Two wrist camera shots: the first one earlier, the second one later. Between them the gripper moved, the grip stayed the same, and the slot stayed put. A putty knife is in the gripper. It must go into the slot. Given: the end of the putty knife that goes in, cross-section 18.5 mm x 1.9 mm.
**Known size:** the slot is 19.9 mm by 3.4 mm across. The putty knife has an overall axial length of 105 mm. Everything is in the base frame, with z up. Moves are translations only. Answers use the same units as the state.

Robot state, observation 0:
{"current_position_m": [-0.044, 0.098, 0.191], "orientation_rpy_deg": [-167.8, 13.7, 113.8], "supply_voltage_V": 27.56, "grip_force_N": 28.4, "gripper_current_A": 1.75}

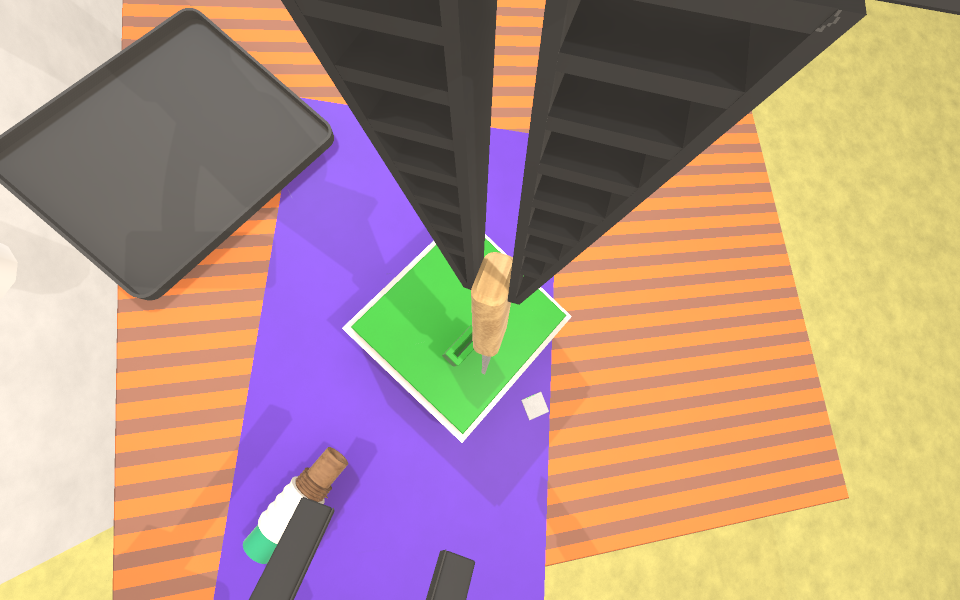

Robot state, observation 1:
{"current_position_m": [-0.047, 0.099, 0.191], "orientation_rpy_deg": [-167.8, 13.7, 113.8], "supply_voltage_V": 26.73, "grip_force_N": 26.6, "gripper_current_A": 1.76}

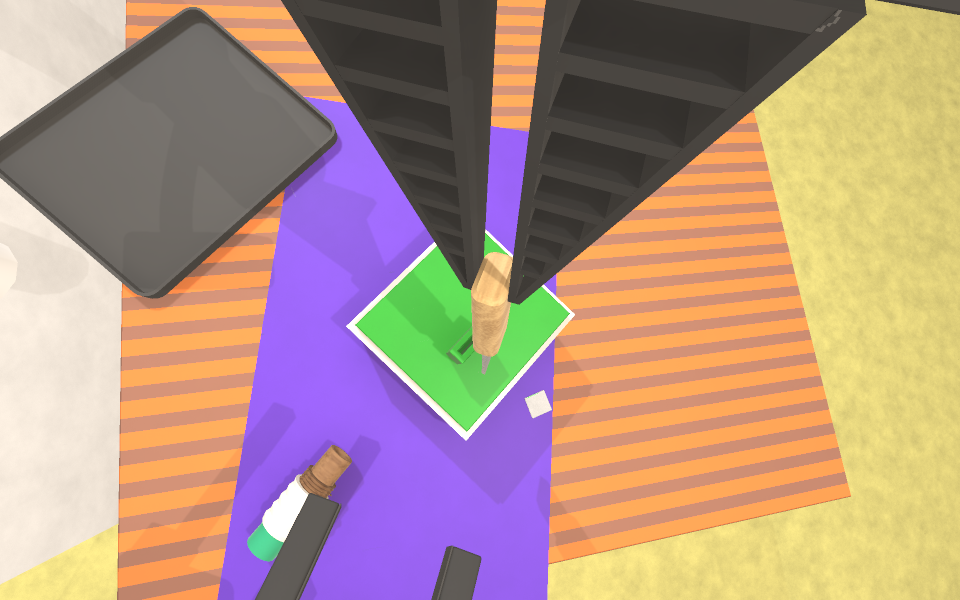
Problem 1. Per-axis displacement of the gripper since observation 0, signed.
[-0.003, 0.001, 0.000]
